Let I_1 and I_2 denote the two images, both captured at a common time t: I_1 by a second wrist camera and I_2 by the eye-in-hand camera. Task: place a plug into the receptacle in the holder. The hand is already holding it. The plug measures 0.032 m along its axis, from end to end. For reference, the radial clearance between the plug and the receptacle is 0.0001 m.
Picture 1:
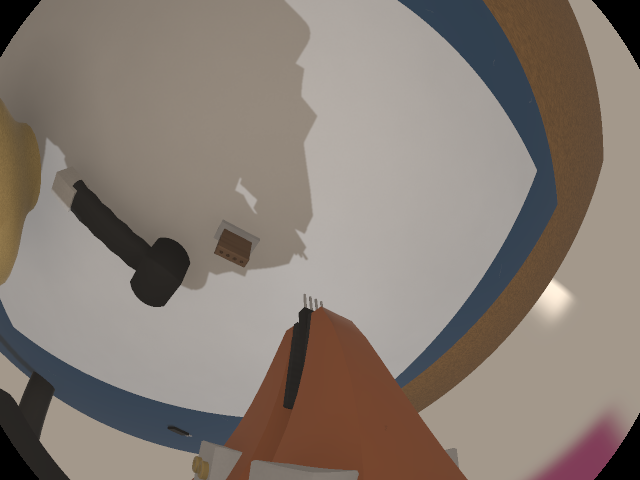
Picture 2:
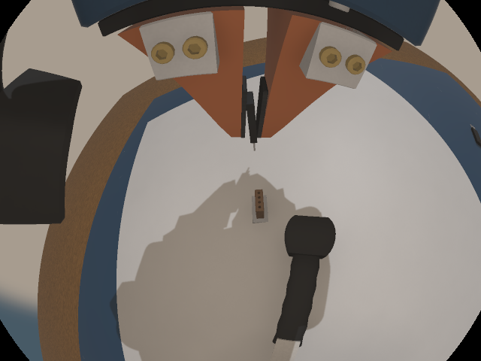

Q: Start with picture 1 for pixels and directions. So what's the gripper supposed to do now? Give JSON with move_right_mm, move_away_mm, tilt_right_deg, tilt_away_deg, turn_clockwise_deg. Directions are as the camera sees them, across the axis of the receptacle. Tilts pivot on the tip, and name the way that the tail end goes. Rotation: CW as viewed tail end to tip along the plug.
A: {"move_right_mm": -28.9, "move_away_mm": -15.7, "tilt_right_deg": 3, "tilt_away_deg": 1, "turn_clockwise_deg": 0}
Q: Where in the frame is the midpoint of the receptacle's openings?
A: (231, 257)
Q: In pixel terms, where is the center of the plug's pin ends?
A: (313, 298)
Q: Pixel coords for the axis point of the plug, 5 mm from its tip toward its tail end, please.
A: (314, 308)
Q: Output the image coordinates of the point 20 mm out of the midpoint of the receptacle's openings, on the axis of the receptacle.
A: (220, 303)
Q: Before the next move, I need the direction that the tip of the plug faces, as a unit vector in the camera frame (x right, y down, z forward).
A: [-0.09, -0.55, 0.83]
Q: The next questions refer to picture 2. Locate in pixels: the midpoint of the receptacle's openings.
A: (259, 199)
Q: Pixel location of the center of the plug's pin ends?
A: (254, 145)
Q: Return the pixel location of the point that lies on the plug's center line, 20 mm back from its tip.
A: (251, 118)
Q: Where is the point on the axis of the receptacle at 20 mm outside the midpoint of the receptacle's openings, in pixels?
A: (257, 176)
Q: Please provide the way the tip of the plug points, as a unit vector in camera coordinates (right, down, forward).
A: [0.13, 0.49, 0.86]
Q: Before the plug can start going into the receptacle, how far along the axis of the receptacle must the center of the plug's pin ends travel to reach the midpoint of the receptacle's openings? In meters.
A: 0.003 m
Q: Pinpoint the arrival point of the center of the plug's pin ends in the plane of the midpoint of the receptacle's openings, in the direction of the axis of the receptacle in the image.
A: (254, 149)
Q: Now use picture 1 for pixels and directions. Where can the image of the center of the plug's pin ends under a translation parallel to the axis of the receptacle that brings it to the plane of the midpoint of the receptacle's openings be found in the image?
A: (311, 291)
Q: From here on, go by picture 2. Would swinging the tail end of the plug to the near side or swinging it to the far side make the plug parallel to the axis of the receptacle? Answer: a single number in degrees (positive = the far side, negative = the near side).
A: 3
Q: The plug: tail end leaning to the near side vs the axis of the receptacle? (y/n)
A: yes
